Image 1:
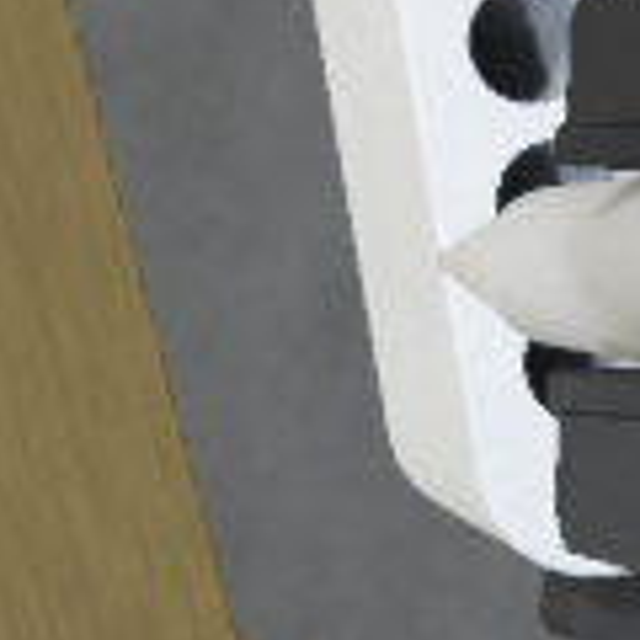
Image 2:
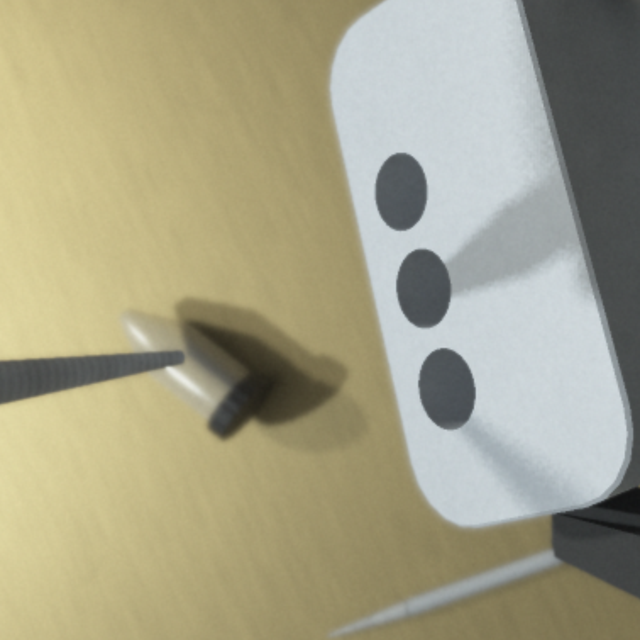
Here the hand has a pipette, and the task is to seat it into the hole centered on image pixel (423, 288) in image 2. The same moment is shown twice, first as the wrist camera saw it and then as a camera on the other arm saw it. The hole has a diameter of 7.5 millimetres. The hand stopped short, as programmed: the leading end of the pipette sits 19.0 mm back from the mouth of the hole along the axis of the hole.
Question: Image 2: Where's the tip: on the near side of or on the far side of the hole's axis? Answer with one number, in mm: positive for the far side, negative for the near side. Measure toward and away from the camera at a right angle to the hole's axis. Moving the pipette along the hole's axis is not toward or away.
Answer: 9.0
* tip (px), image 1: (449, 261)
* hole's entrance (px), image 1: (558, 201)
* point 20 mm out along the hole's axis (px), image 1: (625, 195)
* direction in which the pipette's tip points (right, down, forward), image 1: [-0.23, 0.03, 0.97]
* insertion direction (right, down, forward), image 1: [-0.23, 0.03, 0.97]
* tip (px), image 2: (181, 357)
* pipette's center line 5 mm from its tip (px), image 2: (120, 365)
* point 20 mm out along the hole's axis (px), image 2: (227, 307)
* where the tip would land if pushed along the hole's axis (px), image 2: (364, 332)
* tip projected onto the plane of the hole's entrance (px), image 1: (404, 260)
